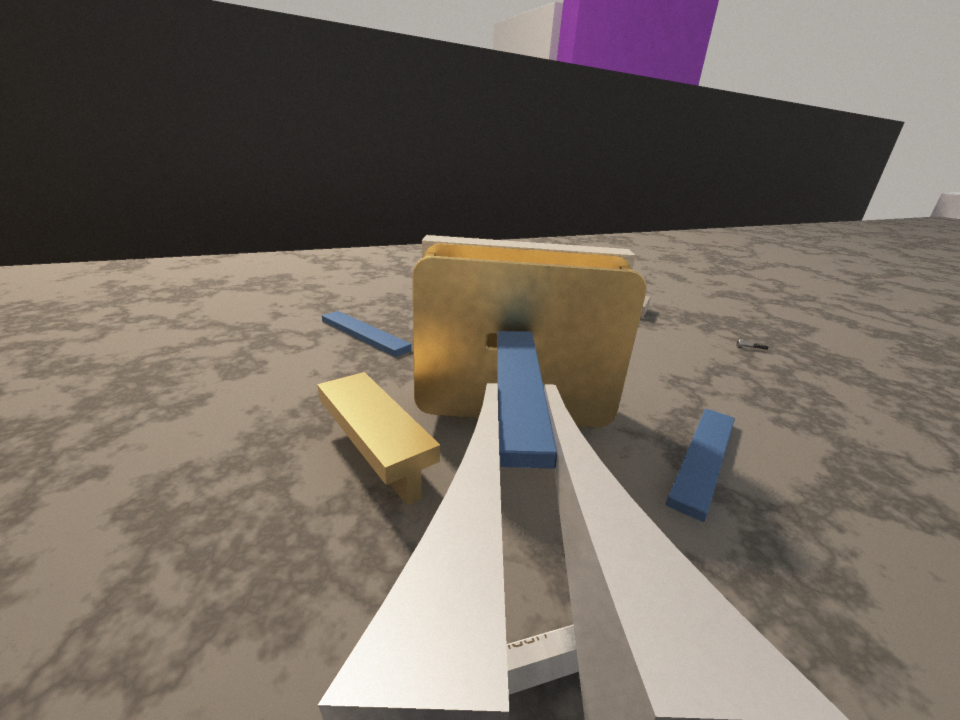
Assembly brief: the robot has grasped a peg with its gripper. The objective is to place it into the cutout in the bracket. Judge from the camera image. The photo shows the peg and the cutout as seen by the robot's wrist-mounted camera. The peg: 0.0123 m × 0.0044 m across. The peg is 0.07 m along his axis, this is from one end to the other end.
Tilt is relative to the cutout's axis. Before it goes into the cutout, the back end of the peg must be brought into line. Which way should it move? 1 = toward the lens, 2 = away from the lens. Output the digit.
2

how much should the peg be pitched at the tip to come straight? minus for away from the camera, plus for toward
+1.6°

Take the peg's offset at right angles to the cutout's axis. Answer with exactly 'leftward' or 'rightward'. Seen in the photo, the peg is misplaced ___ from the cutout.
rightward

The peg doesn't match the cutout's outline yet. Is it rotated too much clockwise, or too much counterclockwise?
It's rotated too much counterclockwise.

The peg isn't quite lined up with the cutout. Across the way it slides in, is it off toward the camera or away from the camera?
toward

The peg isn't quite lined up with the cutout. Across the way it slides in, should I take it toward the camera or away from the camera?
away
